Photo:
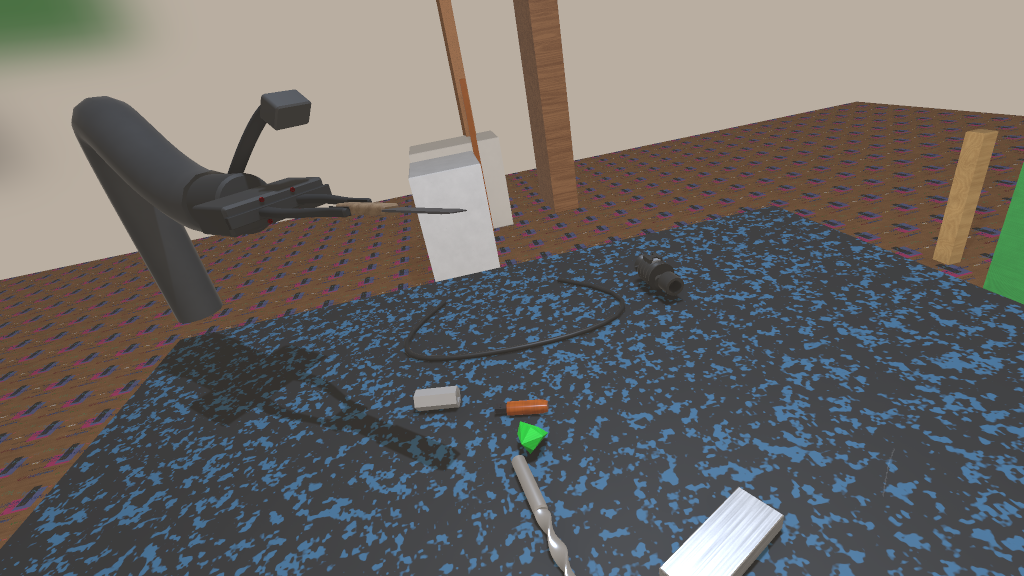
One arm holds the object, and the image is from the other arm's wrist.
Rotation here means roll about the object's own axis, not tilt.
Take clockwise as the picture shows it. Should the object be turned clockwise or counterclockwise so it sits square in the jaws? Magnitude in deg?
counterclockwise, 12°
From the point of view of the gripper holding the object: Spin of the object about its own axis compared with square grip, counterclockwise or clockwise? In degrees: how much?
counterclockwise, 12°
